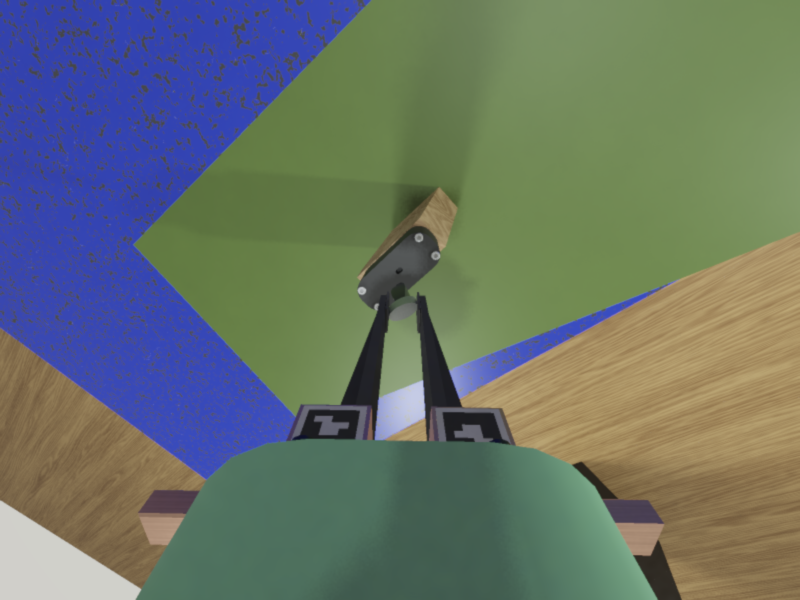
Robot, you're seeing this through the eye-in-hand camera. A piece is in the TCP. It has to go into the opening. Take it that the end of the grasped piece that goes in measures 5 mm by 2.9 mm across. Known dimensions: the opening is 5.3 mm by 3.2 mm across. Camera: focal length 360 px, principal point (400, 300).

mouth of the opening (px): (399, 270)
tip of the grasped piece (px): (399, 285)
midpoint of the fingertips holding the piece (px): (402, 302)
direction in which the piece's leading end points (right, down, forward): [-0.03, -0.26, 0.97]
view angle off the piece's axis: 13°
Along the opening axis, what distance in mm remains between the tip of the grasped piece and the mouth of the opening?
Hard to tell from this far: about 12 to 38 mm. A closer look would settle it.
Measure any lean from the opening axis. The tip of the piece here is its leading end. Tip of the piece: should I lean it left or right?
Right.
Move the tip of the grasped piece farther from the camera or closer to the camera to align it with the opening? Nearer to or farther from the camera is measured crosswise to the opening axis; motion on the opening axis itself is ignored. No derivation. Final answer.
closer
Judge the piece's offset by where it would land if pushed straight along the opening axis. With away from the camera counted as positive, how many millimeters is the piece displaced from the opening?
1.8 mm
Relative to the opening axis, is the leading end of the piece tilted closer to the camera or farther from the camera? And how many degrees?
farther, 5°
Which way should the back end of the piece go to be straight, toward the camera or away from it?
Away from the camera, by 5°.
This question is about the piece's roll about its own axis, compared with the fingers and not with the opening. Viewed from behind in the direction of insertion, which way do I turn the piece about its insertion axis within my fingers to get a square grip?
Clockwise
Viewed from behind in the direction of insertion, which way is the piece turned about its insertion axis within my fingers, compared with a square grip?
Anticlockwise
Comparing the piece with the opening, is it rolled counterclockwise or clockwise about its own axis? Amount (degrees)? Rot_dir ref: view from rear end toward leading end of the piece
Hard to tell from this view: somewhere between 38° clockwise and 5° clockwise. I'd look again from closer, or from another side.
